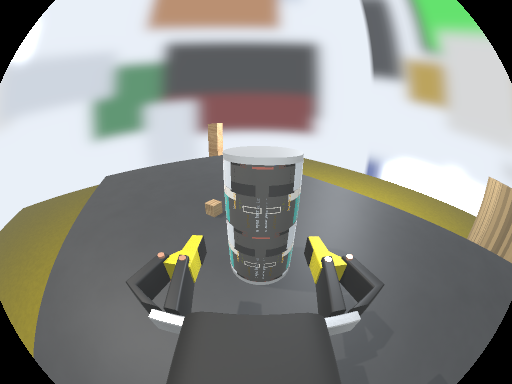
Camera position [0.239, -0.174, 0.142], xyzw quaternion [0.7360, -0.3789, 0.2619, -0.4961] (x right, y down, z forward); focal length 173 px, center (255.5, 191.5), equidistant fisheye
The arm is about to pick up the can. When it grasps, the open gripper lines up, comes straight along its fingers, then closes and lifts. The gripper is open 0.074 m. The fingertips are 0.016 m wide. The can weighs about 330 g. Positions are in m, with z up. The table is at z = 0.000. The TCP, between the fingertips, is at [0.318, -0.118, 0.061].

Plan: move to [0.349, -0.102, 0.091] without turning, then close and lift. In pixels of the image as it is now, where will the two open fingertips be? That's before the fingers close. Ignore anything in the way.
[216, 189] and [304, 190]

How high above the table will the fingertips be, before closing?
0.091 m

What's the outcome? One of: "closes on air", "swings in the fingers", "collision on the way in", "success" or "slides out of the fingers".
success
